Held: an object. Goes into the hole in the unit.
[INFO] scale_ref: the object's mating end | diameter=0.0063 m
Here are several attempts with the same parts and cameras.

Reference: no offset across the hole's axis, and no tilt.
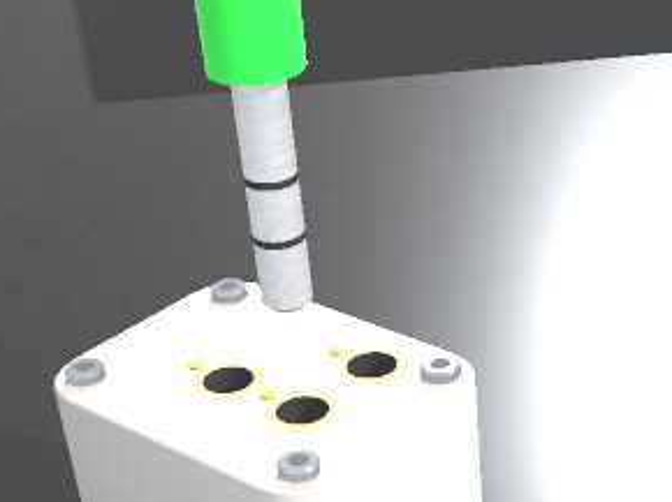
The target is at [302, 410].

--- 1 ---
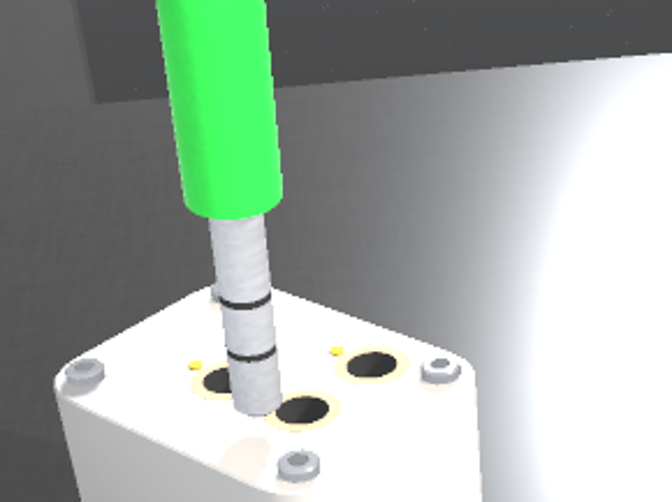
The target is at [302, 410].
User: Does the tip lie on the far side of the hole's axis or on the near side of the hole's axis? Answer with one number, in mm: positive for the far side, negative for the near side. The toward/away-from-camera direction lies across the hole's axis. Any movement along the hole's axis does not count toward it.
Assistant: -2
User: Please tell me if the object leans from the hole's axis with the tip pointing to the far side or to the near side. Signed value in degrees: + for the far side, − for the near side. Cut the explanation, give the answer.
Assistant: +4
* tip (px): [258, 407]
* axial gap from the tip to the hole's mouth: 2 mm

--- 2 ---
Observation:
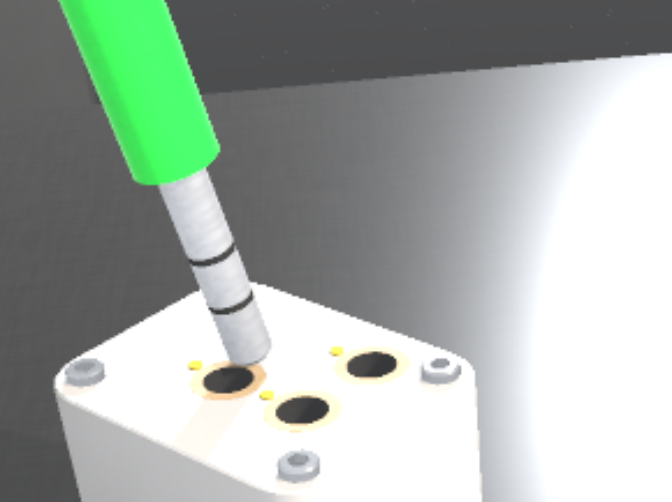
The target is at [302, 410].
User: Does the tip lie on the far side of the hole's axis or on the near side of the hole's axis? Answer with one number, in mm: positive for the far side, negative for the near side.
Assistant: +15
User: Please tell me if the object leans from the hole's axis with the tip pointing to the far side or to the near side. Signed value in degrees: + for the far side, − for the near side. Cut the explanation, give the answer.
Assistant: +2
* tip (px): [252, 355]
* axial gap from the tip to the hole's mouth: 1 mm

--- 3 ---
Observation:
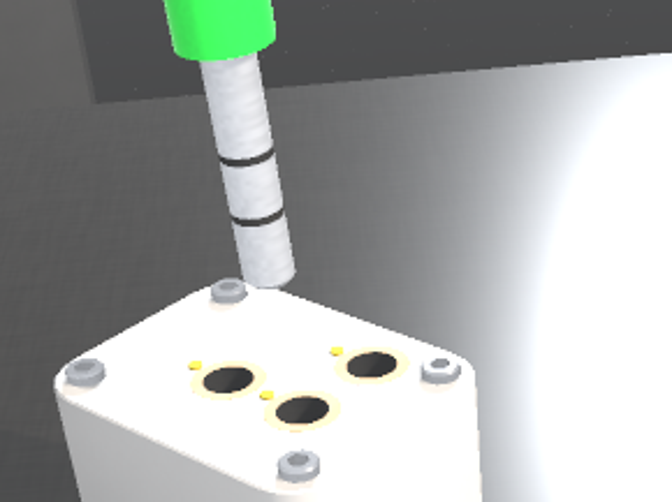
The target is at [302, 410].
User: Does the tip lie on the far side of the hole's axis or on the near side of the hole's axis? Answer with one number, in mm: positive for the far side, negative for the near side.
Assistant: -1
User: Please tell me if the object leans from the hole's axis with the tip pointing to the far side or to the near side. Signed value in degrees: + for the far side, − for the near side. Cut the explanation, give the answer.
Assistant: +1
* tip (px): [270, 281]
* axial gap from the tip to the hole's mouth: 19 mm

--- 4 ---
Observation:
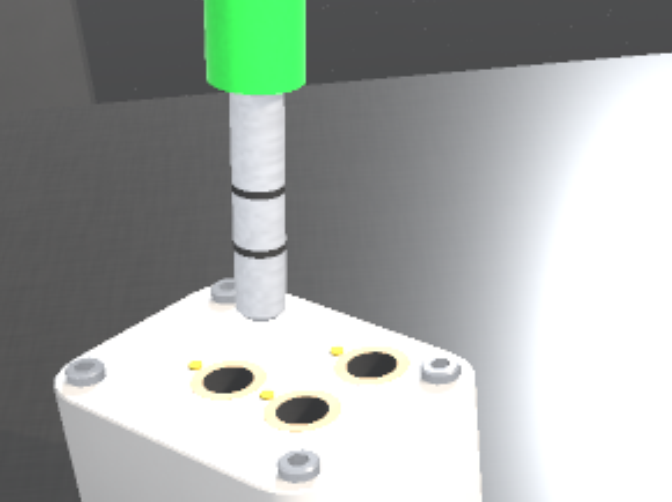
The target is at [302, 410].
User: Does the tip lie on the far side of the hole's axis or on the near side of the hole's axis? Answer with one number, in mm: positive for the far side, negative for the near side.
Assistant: +2
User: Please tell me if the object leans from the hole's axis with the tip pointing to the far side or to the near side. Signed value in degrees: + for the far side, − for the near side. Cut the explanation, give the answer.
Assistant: -1
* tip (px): [260, 313]
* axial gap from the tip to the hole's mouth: 14 mm

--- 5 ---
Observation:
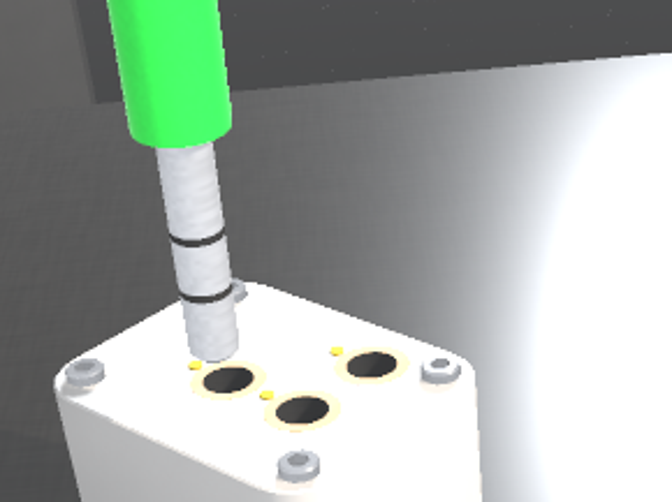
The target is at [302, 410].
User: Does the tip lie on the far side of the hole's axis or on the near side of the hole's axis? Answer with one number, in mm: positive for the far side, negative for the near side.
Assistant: -3
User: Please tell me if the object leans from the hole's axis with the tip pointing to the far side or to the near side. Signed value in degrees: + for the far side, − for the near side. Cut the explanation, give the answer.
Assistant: +3
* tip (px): [215, 353]
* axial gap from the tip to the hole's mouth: 12 mm

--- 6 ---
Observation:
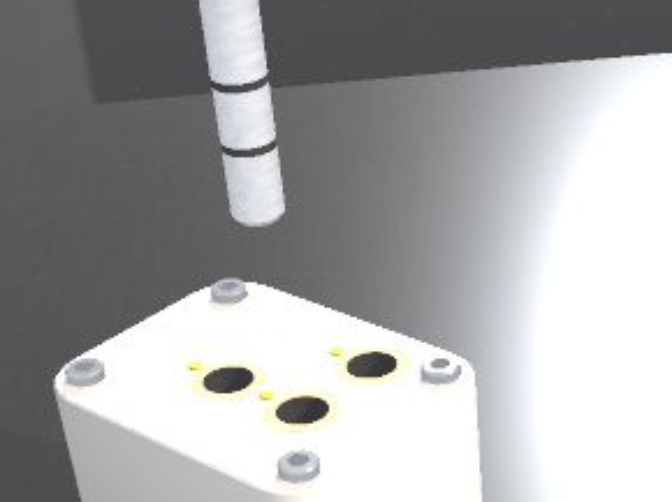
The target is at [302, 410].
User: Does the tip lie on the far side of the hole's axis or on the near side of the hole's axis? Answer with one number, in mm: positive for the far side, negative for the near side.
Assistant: -1
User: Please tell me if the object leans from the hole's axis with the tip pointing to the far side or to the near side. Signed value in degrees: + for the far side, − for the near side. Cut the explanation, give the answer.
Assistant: 0
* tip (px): [259, 218]
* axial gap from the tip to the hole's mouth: 28 mm

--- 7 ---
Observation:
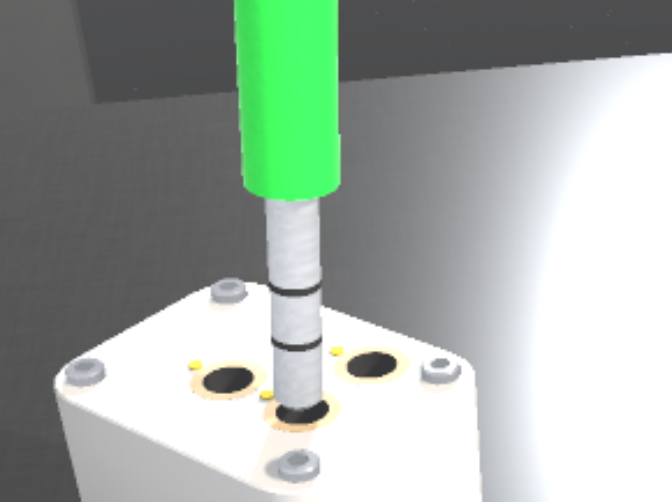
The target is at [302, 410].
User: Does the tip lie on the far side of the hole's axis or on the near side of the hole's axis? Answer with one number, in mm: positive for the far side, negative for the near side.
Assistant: 0
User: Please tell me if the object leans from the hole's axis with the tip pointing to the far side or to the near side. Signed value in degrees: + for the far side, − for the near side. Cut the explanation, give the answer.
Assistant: -1
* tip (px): [298, 401]
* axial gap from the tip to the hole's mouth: 1 mm
